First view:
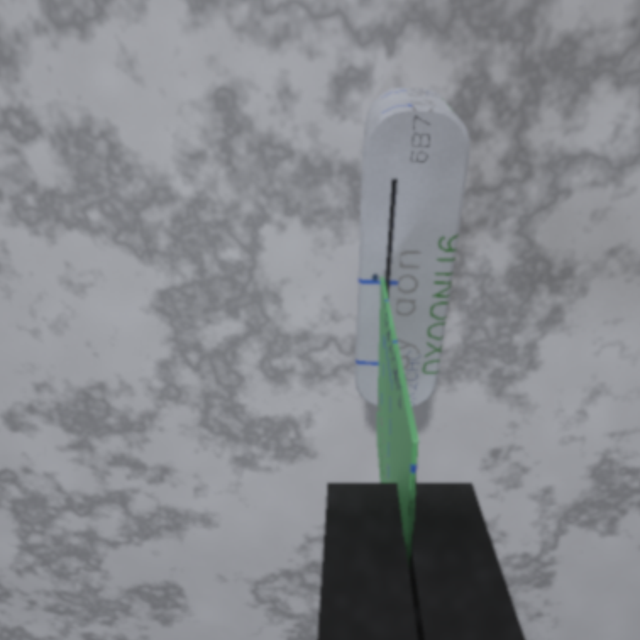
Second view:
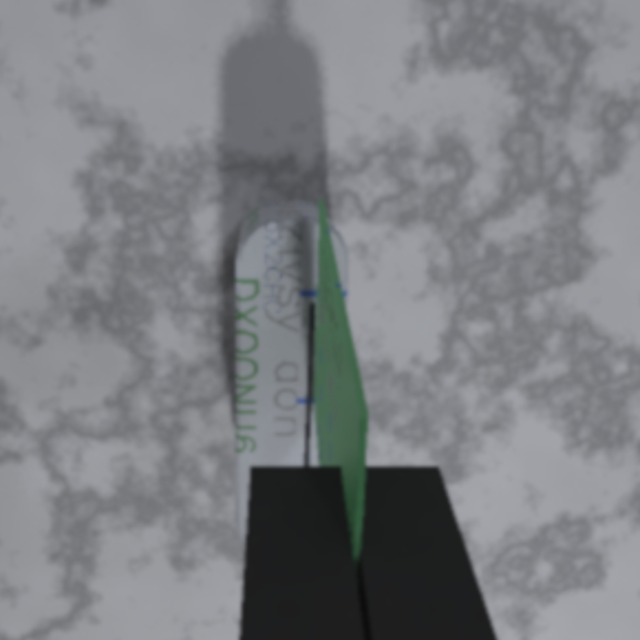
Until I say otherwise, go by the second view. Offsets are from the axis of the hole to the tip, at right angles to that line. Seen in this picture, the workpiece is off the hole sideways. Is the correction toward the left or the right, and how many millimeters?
Toward the left, 7.7 mm
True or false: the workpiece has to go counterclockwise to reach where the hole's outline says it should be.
False.
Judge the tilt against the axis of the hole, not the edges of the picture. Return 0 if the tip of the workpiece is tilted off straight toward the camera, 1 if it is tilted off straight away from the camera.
0
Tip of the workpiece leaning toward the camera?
Yes
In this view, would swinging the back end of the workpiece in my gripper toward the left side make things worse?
Yes
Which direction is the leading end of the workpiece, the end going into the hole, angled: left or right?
right
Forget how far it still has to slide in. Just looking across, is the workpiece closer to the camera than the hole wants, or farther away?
closer
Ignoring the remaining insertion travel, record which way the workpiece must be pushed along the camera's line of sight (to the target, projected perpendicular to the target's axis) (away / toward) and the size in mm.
Away, 25.0 mm
